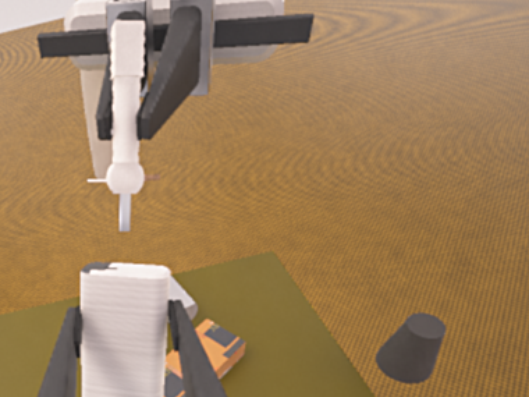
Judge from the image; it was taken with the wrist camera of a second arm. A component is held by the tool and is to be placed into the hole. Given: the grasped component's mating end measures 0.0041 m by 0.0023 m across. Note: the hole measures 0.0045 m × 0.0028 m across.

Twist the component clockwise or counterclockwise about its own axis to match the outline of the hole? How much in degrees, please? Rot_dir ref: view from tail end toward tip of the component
Unclear from this view: probably between 44 degrees clockwise and 12 degrees counterclockwise. I'd look again from closer, or from another side.

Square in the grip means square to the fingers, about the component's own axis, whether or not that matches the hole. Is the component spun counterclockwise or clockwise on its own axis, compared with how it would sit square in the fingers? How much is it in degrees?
Unclear from this view: probably between 25 degrees clockwise and 31 degrees counterclockwise. A closer look or another angle would help.

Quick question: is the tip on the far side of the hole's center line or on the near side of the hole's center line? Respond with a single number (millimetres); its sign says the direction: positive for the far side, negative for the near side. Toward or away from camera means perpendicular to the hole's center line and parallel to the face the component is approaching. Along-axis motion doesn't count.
-1

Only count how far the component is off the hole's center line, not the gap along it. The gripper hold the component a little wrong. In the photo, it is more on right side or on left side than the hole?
Right side

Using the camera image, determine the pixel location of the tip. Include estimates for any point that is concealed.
(124, 230)

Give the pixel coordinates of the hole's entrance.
(111, 268)

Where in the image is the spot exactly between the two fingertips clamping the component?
(122, 128)

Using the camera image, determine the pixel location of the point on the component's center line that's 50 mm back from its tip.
(126, 70)

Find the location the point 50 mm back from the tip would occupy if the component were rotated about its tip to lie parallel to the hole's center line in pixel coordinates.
(127, 70)

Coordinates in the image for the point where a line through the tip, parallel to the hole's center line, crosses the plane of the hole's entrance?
(123, 269)
